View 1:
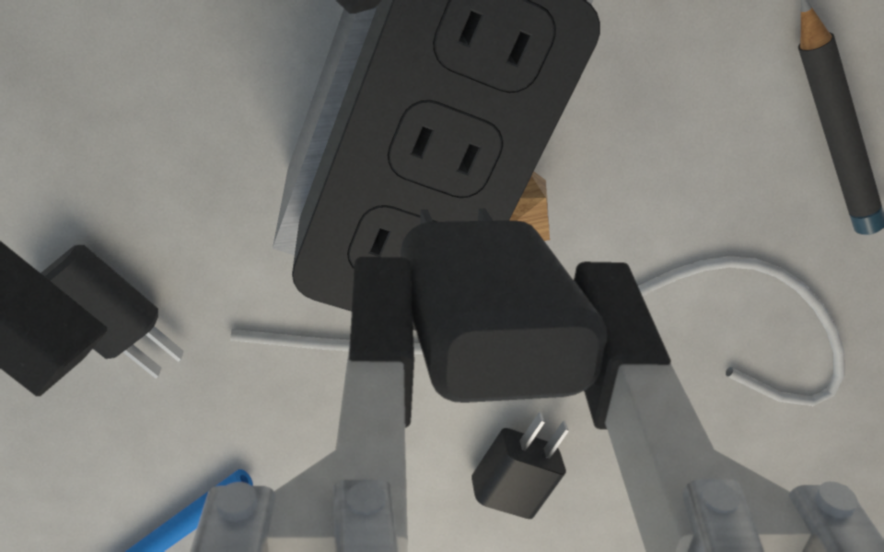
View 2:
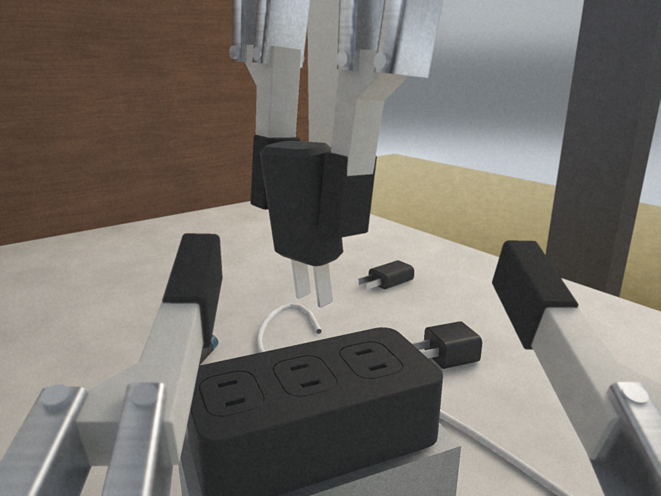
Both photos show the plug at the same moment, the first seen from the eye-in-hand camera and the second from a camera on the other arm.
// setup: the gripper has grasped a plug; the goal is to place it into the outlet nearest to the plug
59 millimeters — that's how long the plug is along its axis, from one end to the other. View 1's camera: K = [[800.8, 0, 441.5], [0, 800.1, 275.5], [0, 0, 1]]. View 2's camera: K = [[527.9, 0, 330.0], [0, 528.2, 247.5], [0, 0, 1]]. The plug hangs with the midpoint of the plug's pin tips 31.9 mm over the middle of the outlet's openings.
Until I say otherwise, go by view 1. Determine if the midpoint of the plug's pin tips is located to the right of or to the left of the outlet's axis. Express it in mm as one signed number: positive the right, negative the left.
-2.7
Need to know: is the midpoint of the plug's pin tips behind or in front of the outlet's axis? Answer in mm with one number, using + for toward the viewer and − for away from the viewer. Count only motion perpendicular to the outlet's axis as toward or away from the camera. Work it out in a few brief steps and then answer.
View 1: tip at (452, 221), outlet at (445, 150)
View 2: tip at (314, 300), outlet at (304, 374)
Let g be the gap along the axis, d the offset away from view 1's camera, and s the offset to the right in view 1
s ≈ -2.7 mm
In view 1 it looks 15.1 mm out along the axis: 0.37 g + 0.93 d + 0.02 s = 15.1
In view 2 it looks 27.5 mm out along the axis: 0.83 g + 0.46 d + 0.3 s = 27.5
Solving: g = 32.2 mm, d = 3.5 mm
Answer: -3.5
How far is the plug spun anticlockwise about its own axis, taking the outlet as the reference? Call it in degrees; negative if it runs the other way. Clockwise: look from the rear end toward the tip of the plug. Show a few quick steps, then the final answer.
Across its tip, its midline runs from (419, 222) to (483, 221)
Matched to the outlet, that would run from (422, 211) to (481, 231)
So it's rolled about 20° anticlockwise
Answer: 20
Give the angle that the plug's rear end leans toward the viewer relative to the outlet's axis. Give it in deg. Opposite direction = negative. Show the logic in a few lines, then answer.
If it were straight, the plug would be seen about 26° from end-on
It's seen about 24° from end-on
Its rear end leans 26 - 24 = 2° toward the viewer, so its tip points away from the viewer
Answer: 2
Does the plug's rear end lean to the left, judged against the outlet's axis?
no
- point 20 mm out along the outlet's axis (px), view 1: (454, 181)
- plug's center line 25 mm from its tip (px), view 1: (475, 269)
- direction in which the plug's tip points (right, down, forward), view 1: [-0.17, -0.42, 0.89]
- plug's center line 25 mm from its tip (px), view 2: (306, 238)
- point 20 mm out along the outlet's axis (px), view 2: (303, 330)
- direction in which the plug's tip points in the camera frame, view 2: [0.10, 0.93, 0.34]
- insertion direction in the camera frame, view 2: [0.00, 0.94, 0.34]
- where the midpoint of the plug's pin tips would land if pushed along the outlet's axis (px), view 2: (315, 372)
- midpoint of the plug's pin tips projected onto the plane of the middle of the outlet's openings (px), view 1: (438, 167)
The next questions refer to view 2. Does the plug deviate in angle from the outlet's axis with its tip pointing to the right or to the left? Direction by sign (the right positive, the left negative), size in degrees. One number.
6
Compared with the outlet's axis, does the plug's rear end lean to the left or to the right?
left
